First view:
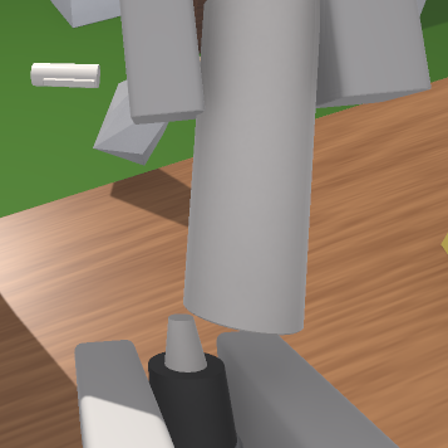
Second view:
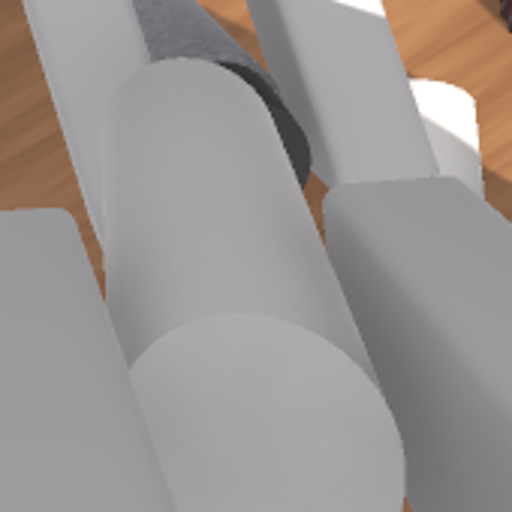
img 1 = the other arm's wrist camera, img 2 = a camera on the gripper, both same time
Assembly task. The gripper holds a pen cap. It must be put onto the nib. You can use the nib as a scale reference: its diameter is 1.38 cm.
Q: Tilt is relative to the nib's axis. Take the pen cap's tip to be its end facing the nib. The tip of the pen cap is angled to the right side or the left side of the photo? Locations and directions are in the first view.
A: It is angled to the left side.

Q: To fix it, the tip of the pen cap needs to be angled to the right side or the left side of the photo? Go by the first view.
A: It needs to be angled to the right side.

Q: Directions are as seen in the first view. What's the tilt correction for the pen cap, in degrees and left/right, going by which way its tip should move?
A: 10° right

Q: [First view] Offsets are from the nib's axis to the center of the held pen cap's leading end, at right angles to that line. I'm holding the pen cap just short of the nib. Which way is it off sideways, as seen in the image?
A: Right.

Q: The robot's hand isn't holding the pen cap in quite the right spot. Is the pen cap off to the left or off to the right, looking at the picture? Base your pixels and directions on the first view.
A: It's off to the right.

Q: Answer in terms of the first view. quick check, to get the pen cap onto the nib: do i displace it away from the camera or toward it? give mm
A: away from the camera, 5.5 mm
